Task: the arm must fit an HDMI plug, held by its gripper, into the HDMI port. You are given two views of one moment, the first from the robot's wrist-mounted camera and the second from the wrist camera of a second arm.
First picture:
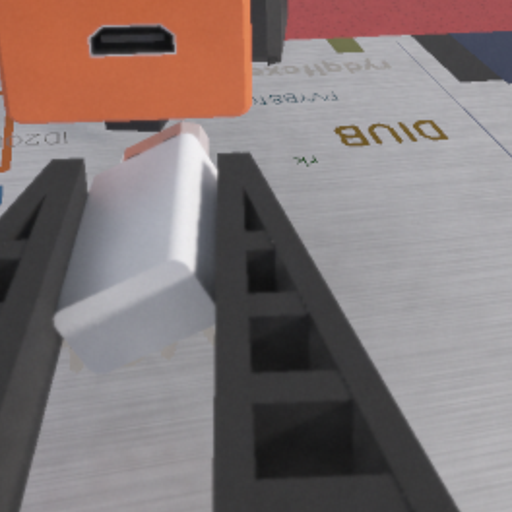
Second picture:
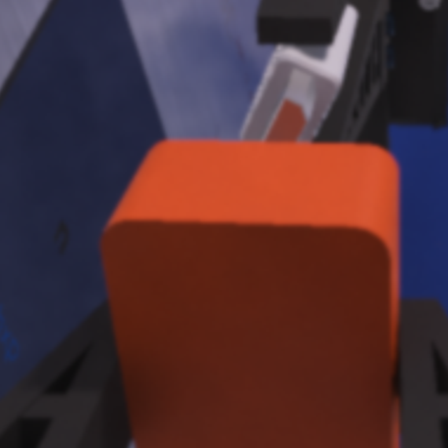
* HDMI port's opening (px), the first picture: (132,40)
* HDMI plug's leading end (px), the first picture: (161,145)
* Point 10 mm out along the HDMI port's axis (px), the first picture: (125,64)
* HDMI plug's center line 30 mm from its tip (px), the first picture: (141,281)
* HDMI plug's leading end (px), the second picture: (278,144)
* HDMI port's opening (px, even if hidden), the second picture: (311,297)
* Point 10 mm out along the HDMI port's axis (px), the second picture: (321,246)
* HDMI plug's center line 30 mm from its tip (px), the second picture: (308,53)
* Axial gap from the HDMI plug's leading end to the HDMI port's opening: 23.9 mm
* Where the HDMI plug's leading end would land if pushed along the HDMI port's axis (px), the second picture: (244,248)
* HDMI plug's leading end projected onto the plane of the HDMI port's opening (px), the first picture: (171,76)
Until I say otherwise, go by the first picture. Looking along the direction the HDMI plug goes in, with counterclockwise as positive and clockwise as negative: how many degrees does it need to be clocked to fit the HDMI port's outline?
-27°
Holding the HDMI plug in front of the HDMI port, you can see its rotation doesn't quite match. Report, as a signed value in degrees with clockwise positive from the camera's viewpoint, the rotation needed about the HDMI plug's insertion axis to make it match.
+27 degrees
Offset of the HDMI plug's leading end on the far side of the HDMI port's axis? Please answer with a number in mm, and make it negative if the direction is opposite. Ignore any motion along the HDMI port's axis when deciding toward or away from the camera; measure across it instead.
5.5
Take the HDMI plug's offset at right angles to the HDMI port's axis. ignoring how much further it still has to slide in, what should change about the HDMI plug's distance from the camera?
make it closer
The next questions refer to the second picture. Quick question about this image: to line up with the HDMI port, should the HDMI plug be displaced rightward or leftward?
It should be displaced rightward.
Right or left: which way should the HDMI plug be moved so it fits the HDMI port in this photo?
right
